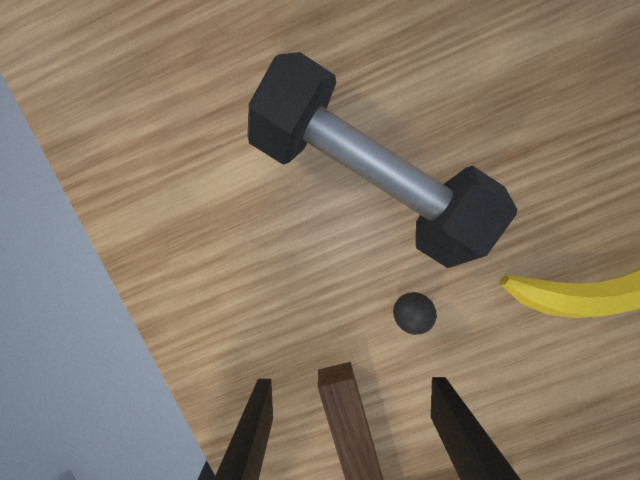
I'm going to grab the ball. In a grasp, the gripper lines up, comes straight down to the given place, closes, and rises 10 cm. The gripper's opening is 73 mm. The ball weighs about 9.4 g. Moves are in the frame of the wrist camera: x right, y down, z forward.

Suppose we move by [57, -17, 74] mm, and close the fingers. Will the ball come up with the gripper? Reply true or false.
false

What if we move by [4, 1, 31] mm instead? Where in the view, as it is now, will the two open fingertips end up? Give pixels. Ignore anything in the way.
[287, 370] and [416, 369]

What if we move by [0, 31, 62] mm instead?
[287, 395] and [396, 394]

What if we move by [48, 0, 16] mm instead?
[369, 382] and [512, 380]

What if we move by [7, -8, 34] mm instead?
[294, 352] and [421, 351]
